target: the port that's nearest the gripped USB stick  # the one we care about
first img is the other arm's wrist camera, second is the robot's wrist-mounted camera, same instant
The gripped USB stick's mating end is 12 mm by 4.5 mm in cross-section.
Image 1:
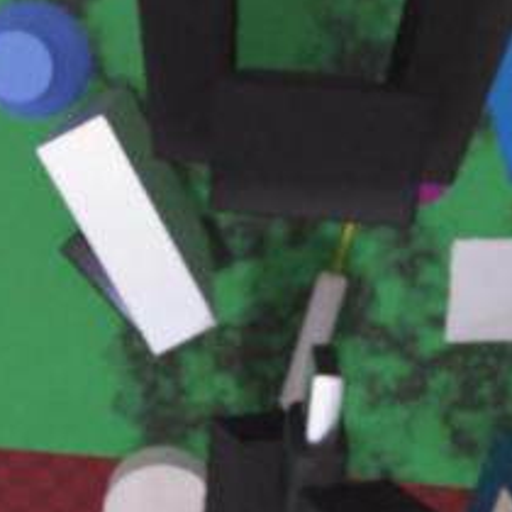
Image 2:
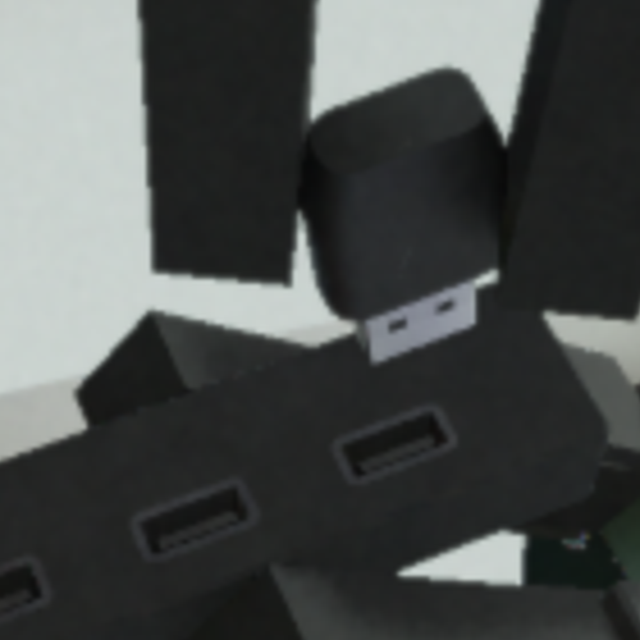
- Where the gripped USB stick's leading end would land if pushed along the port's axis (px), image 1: (344, 194)

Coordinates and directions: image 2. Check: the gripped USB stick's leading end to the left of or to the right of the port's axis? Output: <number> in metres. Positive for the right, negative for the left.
0.001
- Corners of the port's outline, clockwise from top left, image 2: (338, 446), (432, 410), (449, 442), (355, 478)
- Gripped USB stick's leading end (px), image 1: (326, 359)
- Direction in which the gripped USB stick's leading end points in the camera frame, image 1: [0.08, -0.93, -0.35]

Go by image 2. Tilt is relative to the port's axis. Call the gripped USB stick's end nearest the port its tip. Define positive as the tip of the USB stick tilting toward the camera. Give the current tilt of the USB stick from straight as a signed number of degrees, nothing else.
-2.8

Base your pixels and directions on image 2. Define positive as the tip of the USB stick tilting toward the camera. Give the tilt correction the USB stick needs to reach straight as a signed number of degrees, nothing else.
2.8

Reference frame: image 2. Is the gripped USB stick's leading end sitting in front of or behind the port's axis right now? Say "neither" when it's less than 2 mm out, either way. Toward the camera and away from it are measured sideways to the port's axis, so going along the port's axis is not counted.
neither

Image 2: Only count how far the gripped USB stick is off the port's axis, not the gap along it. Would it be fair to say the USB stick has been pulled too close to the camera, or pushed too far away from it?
pulled
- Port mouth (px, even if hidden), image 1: (333, 192)

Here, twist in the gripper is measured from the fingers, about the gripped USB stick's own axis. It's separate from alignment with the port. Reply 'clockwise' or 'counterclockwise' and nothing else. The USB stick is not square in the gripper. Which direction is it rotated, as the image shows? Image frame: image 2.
counterclockwise

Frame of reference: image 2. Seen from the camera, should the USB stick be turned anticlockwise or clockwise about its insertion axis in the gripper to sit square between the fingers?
Clockwise
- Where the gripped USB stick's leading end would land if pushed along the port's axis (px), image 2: (404, 453)
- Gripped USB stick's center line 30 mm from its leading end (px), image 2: (399, 149)

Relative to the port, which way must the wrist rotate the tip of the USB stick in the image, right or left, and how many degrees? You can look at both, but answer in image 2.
Left, 5.5 degrees

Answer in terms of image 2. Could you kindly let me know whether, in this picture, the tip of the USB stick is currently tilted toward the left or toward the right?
The tip is tilted toward the right.
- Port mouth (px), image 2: (394, 444)
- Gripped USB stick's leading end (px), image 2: (415, 328)
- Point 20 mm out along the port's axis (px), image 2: (401, 351)
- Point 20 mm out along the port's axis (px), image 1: (319, 319)

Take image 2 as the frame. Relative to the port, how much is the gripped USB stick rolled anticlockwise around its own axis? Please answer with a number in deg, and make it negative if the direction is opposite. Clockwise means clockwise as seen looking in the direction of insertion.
-2.5
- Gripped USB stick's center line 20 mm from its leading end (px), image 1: (312, 468)
